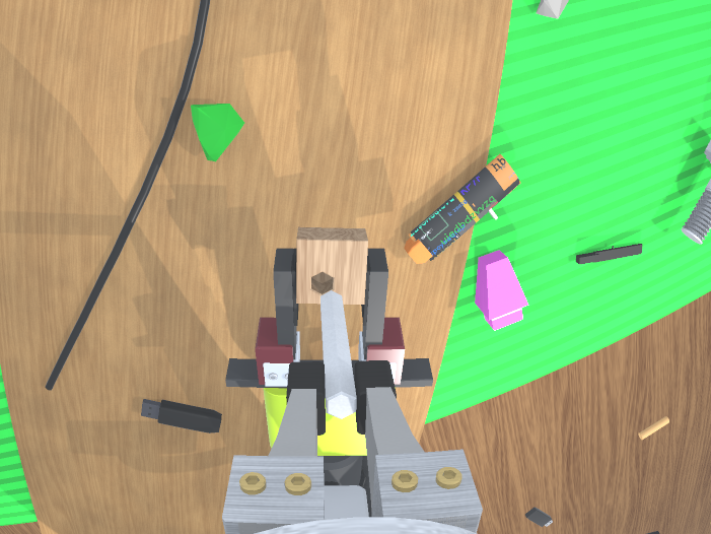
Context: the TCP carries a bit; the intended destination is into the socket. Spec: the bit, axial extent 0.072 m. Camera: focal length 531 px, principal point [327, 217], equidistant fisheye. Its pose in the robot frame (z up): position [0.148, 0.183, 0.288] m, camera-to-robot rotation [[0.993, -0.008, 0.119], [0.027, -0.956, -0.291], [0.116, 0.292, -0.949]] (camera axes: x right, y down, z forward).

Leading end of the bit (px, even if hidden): [331, 301]
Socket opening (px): [322, 283]
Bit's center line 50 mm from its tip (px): [337, 365]
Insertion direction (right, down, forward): [-0.01, -0.30, 0.95]
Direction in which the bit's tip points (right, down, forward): [-0.03, -0.27, 0.96]
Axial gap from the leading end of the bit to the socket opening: 17 mm
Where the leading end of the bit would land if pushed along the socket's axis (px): [330, 283]
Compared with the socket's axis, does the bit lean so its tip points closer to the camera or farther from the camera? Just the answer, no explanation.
Farther
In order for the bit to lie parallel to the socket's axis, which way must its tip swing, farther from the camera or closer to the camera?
Closer
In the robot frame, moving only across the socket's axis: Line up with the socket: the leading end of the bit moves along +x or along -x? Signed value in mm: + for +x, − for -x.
-4
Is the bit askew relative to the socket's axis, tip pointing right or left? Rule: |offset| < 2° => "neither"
neither
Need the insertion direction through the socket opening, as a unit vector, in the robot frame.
[0.10, 0.01, -0.99]
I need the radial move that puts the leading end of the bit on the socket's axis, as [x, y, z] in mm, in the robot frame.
[-3.6, 0.0, -0.4]
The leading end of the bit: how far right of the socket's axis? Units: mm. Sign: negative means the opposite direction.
4
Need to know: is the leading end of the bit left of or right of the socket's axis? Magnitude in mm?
Right, 4 mm
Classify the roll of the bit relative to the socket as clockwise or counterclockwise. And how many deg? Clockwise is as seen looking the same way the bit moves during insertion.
Counterclockwise, 2°
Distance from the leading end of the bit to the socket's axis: 4 mm
